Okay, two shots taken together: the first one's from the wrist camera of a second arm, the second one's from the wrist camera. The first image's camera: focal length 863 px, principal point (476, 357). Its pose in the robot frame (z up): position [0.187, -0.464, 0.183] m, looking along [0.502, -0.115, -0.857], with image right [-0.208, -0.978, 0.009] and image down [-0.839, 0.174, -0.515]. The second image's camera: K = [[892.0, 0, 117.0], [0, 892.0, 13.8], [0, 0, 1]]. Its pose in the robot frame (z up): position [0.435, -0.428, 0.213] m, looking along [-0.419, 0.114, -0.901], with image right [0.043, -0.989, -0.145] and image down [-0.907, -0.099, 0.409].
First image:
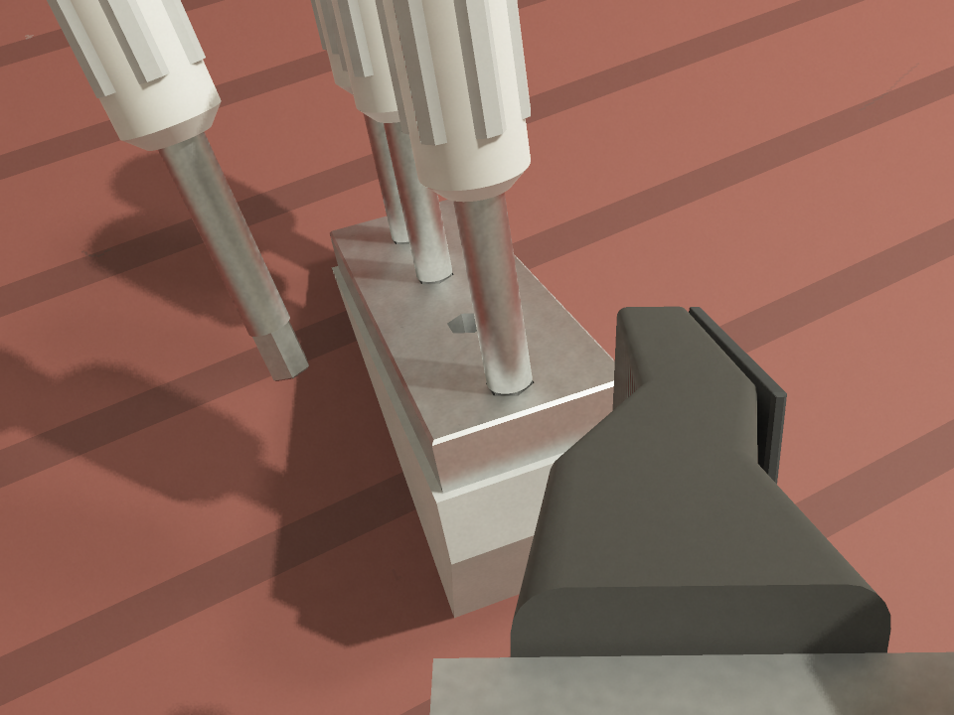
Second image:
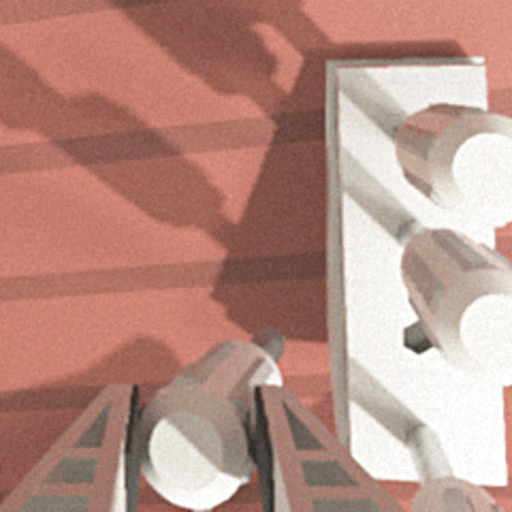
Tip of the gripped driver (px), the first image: (291, 371)
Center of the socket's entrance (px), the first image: (467, 322)
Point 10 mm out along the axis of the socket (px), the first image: (459, 277)
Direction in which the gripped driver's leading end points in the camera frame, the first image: [0.30, 0.84, 0.45]
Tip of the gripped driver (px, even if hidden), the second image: (270, 342)
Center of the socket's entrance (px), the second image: (418, 338)
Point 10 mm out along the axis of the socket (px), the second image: (424, 350)
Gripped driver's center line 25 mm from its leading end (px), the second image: (255, 362)
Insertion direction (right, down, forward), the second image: [0.17, 0.07, 0.98]
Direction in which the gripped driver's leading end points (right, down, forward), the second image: [0.29, 0.18, 0.94]
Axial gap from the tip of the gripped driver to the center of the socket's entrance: 1.9 mm
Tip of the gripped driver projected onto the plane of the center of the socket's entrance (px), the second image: (270, 340)
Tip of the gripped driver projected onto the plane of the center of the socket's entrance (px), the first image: (294, 379)
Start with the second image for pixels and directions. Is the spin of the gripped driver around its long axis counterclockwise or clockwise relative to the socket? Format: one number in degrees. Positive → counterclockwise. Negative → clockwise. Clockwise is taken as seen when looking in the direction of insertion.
0
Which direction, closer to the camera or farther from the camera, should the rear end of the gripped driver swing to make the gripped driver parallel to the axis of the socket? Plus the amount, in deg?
8° farther
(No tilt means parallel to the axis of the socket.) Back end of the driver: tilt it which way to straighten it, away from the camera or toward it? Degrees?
Away from the camera, 8°
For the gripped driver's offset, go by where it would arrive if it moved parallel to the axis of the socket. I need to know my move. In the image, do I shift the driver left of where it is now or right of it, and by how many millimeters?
Right of it, 34.5 mm
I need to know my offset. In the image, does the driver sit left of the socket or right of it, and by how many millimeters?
Left of it, 34.5 mm
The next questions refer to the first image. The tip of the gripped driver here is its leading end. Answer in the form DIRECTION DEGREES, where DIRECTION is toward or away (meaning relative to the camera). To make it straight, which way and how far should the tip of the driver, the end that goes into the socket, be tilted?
away 6
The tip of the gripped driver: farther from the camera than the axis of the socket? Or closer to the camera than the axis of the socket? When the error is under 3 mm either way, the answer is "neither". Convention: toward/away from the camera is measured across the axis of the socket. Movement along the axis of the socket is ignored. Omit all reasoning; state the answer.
Closer
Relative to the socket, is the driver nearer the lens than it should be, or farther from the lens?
Nearer
